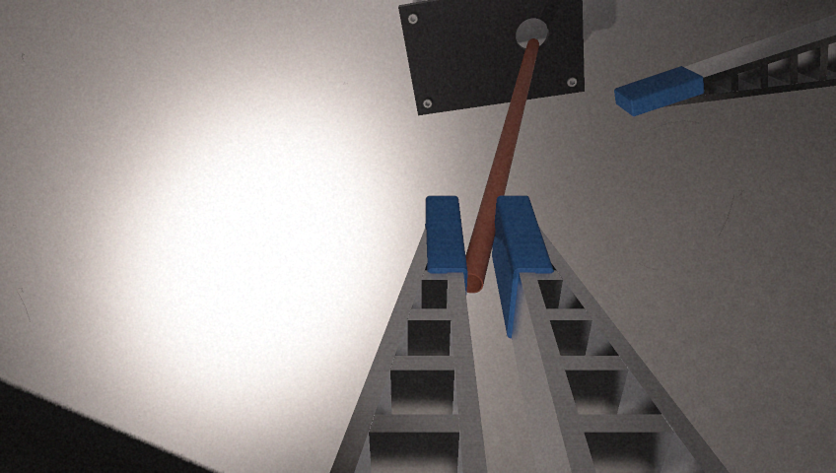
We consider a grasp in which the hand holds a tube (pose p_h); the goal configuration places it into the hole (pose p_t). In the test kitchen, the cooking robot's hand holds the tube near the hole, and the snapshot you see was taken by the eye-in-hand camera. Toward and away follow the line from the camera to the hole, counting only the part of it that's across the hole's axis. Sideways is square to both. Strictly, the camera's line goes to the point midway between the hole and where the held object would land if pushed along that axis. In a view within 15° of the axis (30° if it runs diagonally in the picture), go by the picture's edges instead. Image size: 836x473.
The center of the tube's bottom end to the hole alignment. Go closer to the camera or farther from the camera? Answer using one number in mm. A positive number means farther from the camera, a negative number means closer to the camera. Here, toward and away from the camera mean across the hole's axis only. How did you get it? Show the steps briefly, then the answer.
Leading end at [533, 44], hole at [532, 35]
Gap along the axis ≈ 7.0 mm
Pushed straight in, it lands at [531, 40]
Its miss has a component of 4.3 px farther from the camera
Scale that way ≈ 2.29 px/mm
Offset = 4.3 / 2.29 = 1.9 mm
=> -1.9

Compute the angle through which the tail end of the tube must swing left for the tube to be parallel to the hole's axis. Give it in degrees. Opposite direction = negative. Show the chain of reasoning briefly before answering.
Leading end at [533, 44]
50 mm back along its center line: [522, 84]
If it were straight, that would be at [548, 82]
The difference has a component of 24.2 px left
At about 2.93 px/mm, that's 24.2 / 2.93 = 8.3 mm
Its tail end leans asin(8.3 / 50) = 10° that way, so its leading end points right
=> -10

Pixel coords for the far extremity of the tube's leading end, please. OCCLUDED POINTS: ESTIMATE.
[535, 50]

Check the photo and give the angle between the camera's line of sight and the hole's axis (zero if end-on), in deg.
16

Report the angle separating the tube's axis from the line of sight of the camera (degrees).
16

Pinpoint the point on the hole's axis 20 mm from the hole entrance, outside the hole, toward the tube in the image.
[537, 47]

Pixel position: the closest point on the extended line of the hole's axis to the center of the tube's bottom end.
[533, 39]
